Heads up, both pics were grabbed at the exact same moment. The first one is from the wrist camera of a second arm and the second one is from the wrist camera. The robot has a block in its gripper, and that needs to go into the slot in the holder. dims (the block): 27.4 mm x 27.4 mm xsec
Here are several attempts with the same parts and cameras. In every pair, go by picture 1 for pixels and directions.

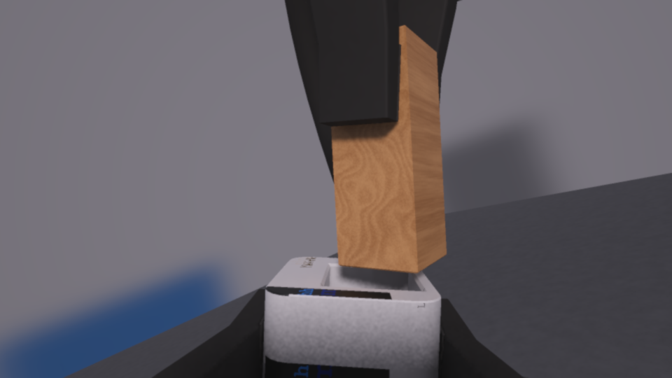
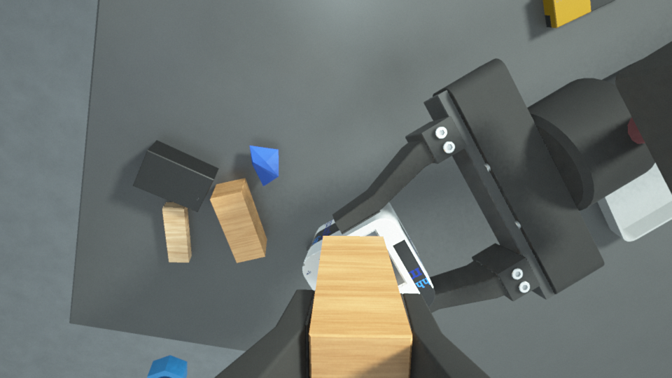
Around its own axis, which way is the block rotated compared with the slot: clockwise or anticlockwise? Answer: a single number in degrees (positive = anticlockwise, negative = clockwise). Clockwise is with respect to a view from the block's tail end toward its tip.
-31

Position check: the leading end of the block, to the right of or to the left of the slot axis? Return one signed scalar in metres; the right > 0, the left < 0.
+0.008

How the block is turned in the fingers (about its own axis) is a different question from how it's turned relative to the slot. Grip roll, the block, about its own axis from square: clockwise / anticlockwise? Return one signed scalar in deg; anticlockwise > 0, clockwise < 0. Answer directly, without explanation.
0

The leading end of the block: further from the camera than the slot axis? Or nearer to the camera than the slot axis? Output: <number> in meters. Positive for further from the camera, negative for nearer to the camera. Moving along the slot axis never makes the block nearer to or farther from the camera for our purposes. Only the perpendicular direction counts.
+0.002
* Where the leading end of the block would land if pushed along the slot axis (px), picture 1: (393,275)
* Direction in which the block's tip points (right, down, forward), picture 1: [0.05, 1.00, 0.01]

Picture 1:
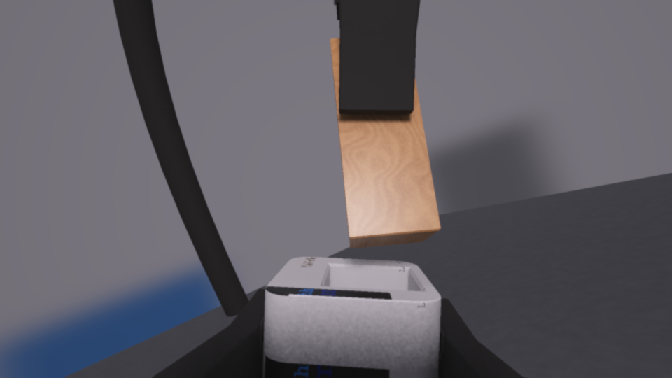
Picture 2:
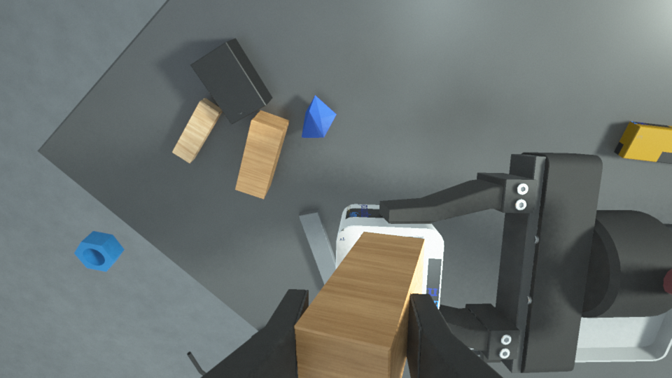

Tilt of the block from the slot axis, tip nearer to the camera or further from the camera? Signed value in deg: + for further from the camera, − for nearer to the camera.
-16

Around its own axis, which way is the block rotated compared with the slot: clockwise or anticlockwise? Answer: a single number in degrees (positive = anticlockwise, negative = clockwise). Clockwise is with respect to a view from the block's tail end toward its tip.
+1

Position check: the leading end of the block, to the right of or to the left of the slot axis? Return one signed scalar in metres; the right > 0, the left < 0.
+0.006

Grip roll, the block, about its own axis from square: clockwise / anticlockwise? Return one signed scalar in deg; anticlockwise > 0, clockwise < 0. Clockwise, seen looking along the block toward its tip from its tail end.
+1
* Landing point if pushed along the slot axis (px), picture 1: (389,276)
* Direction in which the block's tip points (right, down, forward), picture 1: [0.09, 0.96, -0.27]

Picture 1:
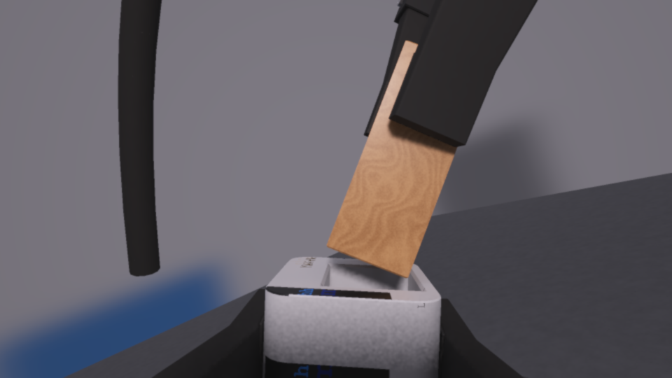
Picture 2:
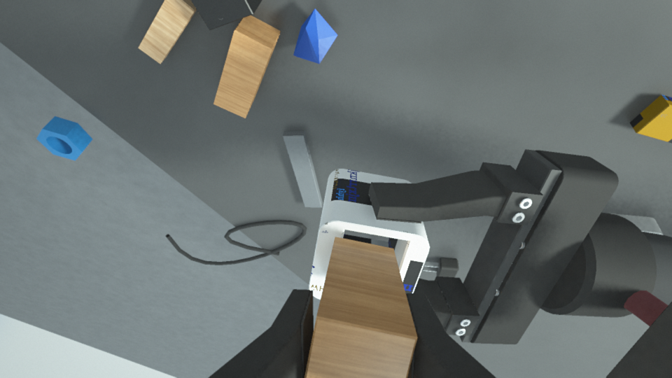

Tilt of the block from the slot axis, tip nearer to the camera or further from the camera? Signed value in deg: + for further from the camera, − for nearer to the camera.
-4

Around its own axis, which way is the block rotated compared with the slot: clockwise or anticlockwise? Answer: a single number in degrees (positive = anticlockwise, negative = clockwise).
0

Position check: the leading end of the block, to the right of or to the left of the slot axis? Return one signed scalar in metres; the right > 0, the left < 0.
-0.002

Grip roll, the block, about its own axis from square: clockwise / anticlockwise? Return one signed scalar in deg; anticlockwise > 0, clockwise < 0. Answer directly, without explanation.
-10

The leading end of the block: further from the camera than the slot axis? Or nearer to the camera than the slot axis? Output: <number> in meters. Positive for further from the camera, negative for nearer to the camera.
+0.005
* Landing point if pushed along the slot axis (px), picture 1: (364,271)
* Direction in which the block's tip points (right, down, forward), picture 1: [-0.36, 0.93, -0.03]

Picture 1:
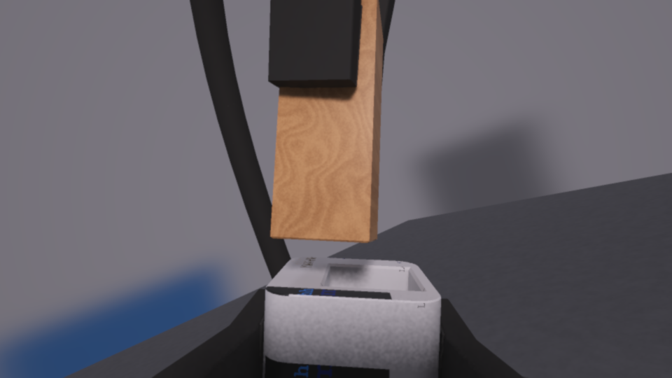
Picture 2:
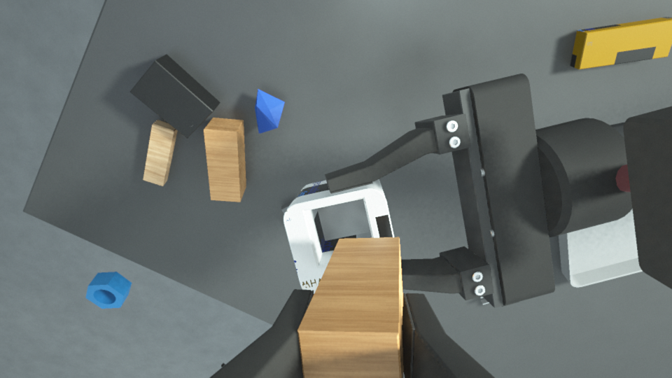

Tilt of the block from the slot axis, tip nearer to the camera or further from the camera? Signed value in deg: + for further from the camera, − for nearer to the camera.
-7

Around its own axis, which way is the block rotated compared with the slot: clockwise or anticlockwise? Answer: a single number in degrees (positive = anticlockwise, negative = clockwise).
-8

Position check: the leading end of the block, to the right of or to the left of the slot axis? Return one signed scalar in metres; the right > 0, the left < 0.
-0.014

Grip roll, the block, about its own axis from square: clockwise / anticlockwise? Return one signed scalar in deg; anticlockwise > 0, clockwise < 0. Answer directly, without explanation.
+5

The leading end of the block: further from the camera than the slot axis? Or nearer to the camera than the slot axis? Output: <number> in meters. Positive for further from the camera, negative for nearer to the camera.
-0.012
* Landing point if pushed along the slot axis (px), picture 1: (327,283)
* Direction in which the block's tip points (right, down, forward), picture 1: [-0.04, 0.99, -0.10]
